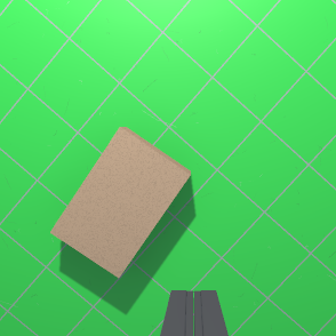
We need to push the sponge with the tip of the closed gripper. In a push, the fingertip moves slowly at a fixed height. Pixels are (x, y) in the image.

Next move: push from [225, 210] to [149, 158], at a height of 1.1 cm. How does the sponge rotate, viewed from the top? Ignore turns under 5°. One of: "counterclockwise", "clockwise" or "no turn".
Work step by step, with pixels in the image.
In the image, it goes mostly left.
The center of mass is at [122, 200].
The push's line passes above the center of mass.
Pushing left, above the center of mass, turns it counterclockwise.
Answer: counterclockwise
